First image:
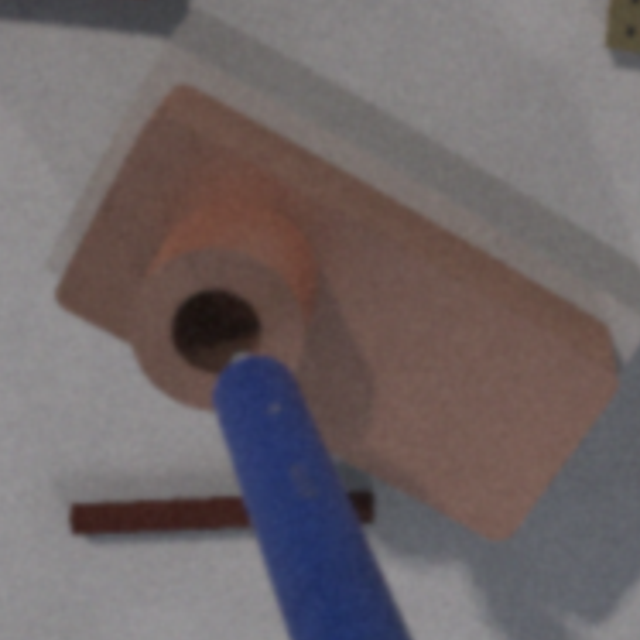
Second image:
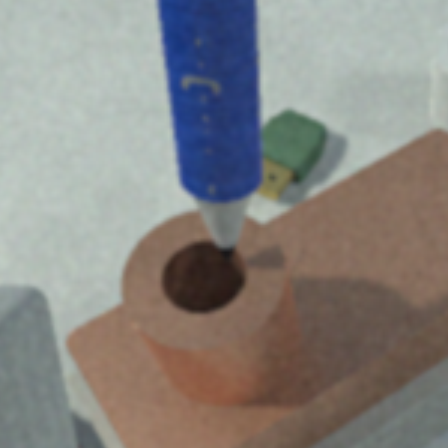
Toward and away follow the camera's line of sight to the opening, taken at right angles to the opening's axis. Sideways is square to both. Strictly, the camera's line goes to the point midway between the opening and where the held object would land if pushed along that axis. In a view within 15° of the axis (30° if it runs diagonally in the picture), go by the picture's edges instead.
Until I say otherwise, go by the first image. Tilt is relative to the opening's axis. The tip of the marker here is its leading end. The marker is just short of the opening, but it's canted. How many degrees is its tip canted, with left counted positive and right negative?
+14°

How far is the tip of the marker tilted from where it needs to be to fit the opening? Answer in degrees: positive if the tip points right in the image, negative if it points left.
-14°

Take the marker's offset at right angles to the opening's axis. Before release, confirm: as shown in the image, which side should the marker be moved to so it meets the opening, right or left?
Left

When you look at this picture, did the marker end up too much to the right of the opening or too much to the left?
right

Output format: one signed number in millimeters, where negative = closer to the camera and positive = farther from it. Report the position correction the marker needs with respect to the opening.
-1.2

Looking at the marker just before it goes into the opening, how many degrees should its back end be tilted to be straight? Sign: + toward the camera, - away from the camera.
-6°
